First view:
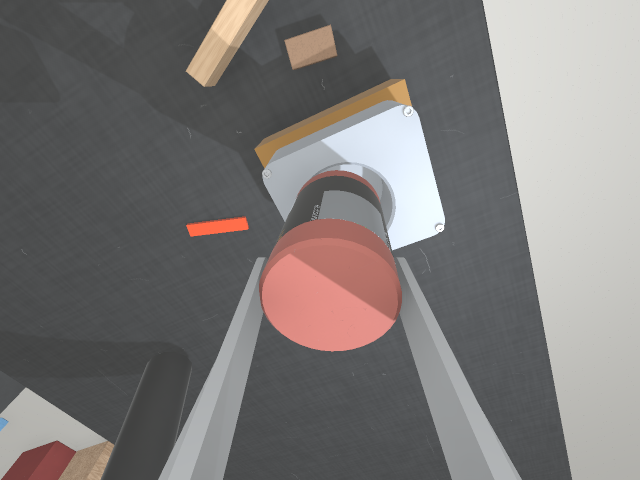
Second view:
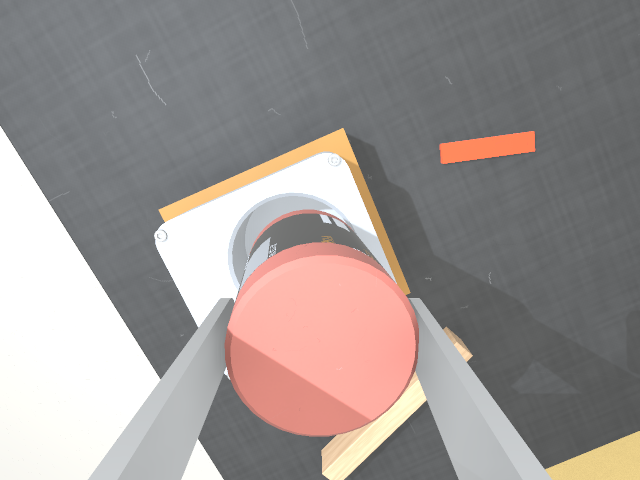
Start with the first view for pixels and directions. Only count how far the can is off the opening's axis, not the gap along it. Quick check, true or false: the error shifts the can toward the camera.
True

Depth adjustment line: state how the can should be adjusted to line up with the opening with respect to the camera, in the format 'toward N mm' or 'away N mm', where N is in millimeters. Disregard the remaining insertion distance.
away 3.4 mm

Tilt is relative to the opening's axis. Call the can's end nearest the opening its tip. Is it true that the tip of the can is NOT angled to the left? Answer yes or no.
yes

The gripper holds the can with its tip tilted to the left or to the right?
The tip is tilted to the right.

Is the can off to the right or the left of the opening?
It's off to the left.
